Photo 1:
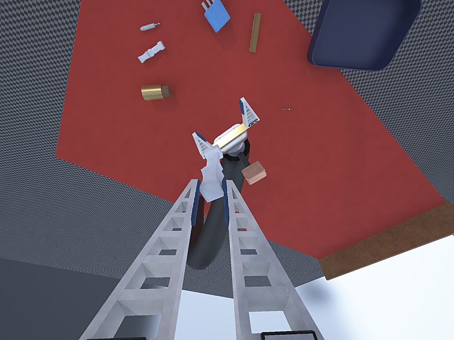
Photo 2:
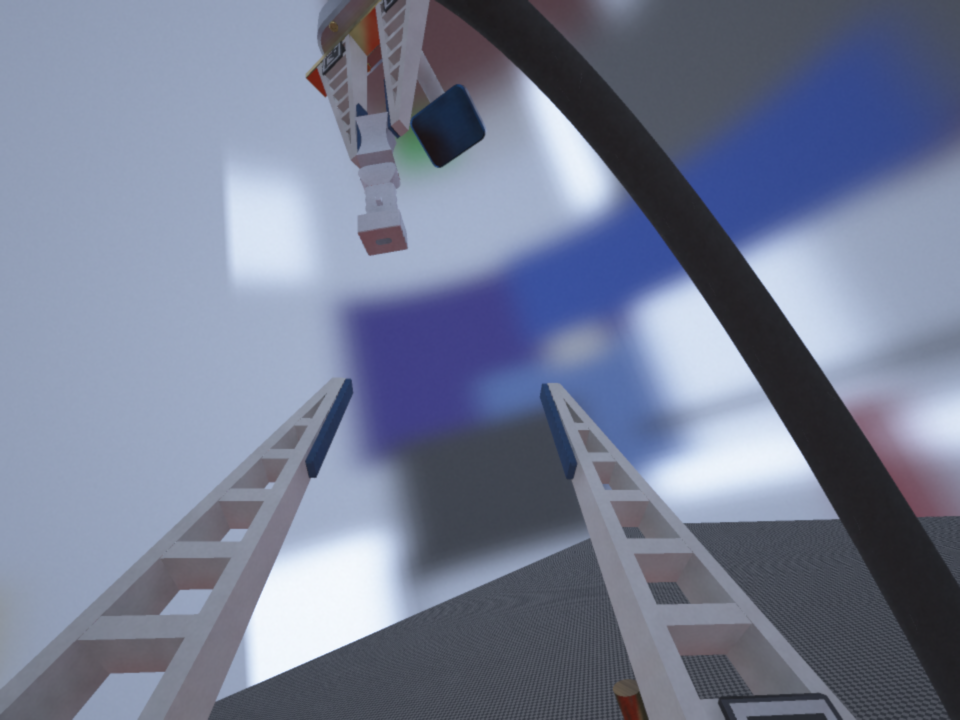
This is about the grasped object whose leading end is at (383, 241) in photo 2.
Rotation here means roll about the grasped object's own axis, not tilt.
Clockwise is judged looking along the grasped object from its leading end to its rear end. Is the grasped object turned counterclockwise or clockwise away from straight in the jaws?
Clockwise

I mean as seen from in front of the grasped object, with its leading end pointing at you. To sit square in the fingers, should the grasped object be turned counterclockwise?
Yes

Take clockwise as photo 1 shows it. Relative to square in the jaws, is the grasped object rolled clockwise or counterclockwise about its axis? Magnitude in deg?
28° counterclockwise

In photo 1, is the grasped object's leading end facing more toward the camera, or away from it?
Away
